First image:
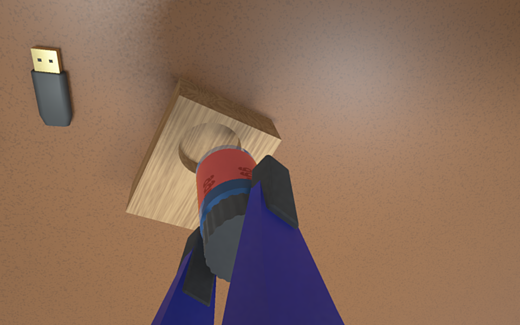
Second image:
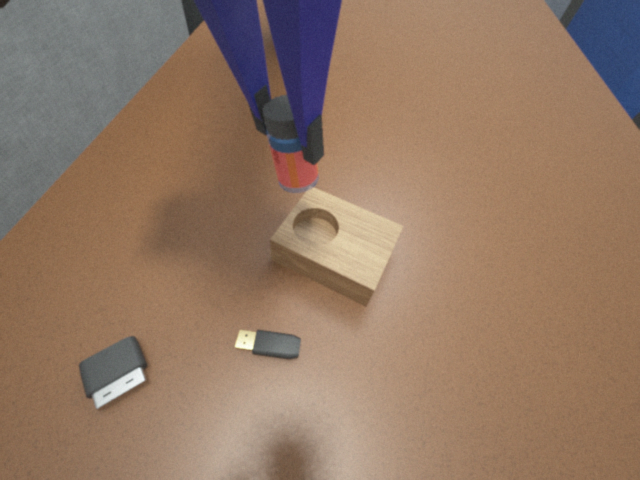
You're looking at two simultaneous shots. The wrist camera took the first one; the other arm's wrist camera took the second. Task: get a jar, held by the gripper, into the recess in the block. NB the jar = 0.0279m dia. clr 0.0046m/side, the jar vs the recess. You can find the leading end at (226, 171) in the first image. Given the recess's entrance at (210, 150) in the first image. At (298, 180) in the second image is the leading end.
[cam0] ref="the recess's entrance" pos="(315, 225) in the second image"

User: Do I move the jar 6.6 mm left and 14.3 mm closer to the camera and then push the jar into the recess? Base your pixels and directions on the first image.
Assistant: No. That move goes the wrong way. Tilt the jar's back end 9 deg farther from the camera, pivoting on its leading end. Shift the jar 6.6 mm left and 14.3 mm farther from the camera. Then push it straight in.
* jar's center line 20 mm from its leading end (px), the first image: (232, 192)
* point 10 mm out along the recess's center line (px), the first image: (211, 159)
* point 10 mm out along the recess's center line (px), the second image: (316, 218)
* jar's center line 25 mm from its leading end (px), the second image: (293, 151)
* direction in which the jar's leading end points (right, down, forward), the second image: [0.08, 0.61, 0.79]
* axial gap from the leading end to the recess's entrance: 44.5 mm
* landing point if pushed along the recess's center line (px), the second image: (297, 219)
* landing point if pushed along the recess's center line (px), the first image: (218, 128)
